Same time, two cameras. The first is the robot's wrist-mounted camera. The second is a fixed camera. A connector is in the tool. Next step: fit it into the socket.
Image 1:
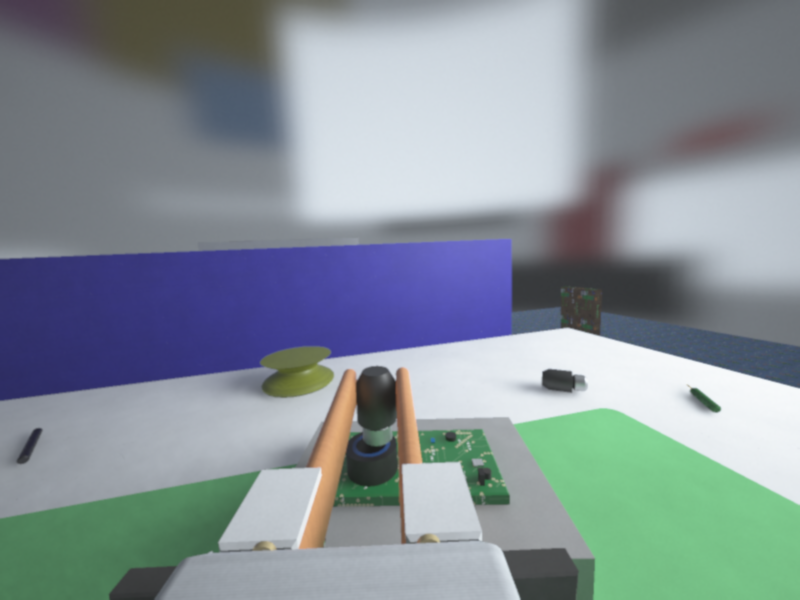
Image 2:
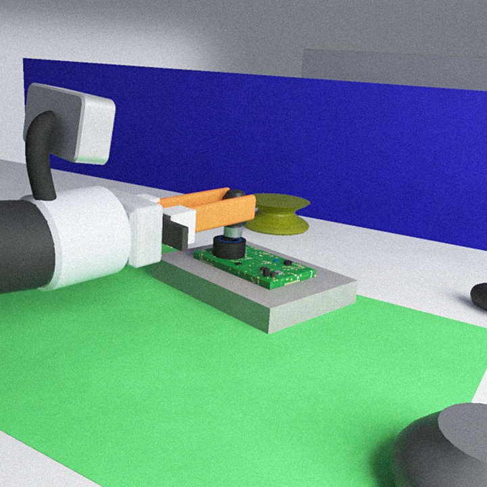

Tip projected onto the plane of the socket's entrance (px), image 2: (232, 240)
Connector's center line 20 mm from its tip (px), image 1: (376, 408)
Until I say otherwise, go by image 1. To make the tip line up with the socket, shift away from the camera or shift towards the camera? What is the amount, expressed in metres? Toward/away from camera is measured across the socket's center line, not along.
0.001 m away
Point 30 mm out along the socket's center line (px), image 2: (231, 207)
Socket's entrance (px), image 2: (229, 239)
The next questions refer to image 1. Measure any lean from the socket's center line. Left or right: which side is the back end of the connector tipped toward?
Right
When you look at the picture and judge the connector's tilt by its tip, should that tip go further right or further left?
The tip should go further right.
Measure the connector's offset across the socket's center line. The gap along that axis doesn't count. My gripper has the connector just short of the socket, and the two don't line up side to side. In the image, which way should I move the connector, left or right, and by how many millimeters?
Left, 4 mm
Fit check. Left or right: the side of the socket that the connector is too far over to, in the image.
Right
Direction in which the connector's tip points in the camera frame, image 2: [-0.08, 0.94, 0.32]
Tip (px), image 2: (232, 237)
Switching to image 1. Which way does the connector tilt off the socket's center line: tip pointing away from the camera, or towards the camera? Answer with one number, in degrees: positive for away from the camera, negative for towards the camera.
1
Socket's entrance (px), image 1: (371, 444)
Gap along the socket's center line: 0.003 m
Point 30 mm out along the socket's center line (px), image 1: (367, 396)
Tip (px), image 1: (377, 440)
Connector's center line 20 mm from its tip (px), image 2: (234, 216)
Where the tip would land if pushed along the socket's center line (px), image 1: (378, 444)
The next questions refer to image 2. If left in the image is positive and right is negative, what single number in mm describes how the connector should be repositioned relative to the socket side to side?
+2 mm
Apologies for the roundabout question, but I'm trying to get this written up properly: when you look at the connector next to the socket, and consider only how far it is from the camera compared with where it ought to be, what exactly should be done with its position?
Move it farther from the camera
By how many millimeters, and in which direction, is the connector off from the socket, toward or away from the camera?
3 mm toward the camera
